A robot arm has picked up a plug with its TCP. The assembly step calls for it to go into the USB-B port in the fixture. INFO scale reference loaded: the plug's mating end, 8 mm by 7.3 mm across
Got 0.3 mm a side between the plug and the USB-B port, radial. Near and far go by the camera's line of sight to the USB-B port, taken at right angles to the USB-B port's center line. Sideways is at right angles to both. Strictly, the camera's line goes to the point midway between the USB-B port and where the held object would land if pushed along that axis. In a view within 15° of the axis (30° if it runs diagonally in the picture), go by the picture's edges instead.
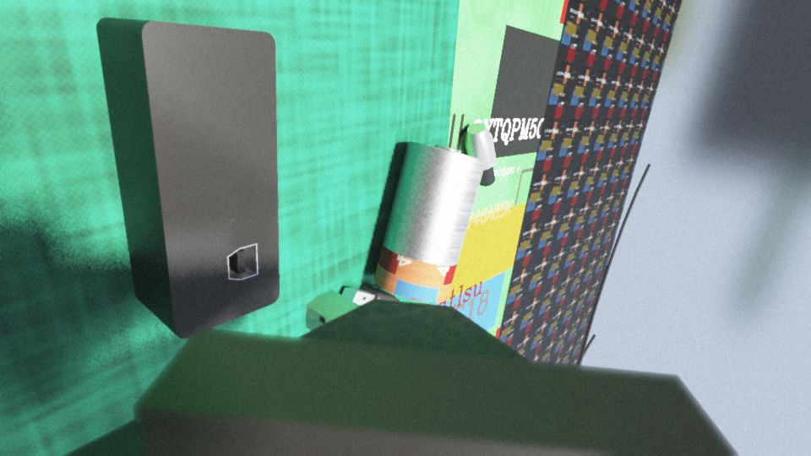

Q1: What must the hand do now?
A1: It's lined up and straight, so guide it straight in.

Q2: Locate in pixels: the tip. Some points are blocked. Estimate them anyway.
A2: x=318, y=309

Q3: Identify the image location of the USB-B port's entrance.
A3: x=243, y=263

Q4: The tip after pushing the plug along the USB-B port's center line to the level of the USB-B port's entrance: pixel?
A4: x=243, y=263

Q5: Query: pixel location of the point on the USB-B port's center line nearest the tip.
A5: x=317, y=310

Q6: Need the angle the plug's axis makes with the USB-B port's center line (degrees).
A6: 1 degree
